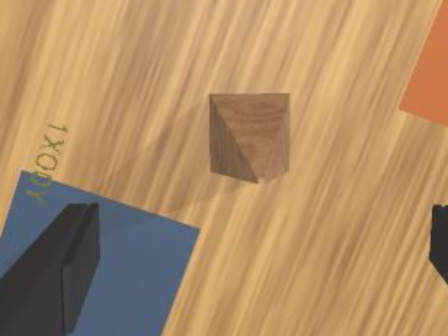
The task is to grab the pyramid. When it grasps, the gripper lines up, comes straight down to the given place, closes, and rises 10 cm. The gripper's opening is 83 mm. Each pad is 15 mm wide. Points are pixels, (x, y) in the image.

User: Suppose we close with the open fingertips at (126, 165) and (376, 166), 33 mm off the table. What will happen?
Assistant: It's held firmly, and lifts cleanly.
